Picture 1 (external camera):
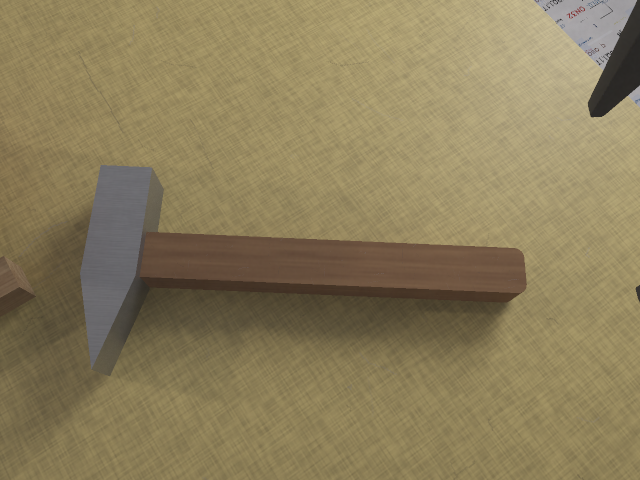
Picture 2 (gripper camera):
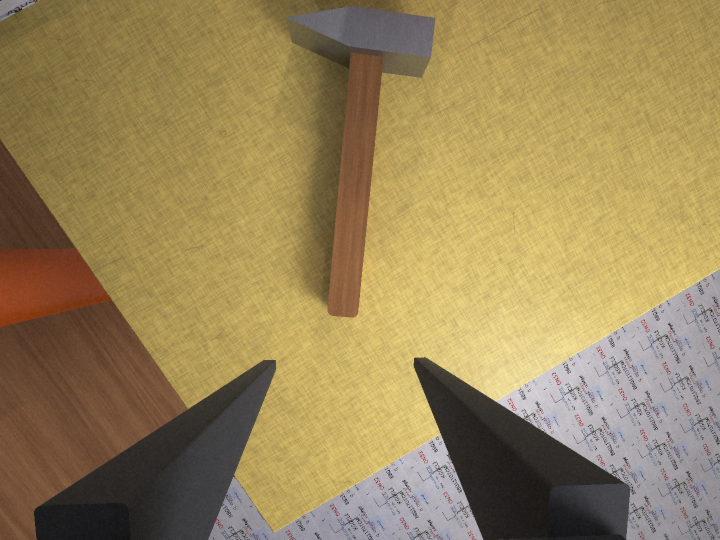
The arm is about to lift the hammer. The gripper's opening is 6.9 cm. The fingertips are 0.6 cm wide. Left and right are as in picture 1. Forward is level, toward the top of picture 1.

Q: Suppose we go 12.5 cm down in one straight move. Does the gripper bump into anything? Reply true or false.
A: true
